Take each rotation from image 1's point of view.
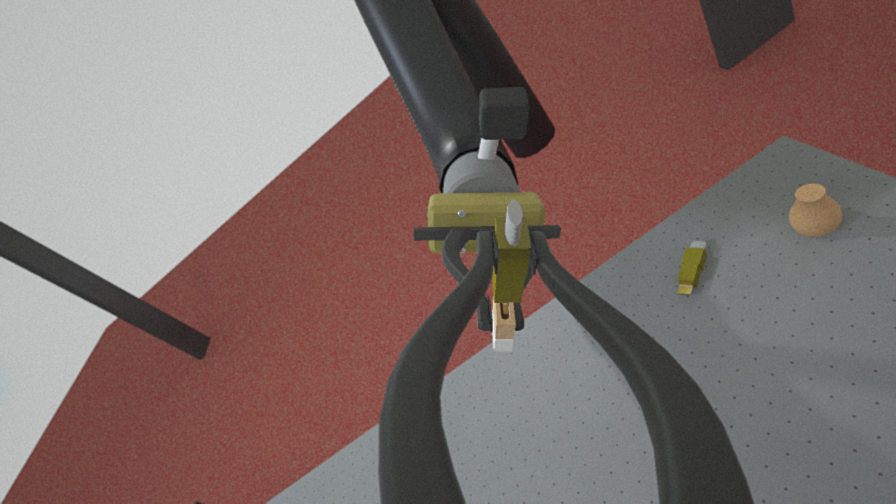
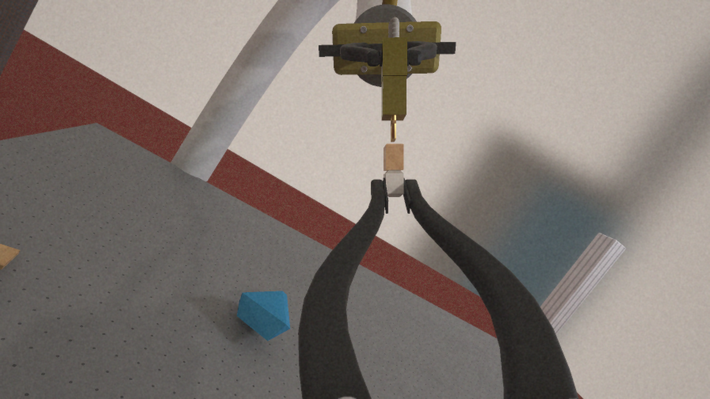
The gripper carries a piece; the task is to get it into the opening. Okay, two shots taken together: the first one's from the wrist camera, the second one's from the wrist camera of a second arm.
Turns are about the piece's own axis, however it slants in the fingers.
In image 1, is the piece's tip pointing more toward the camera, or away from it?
away
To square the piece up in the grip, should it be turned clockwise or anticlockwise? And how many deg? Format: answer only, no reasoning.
2 degrees clockwise
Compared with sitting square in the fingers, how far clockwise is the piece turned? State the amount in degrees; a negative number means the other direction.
-2
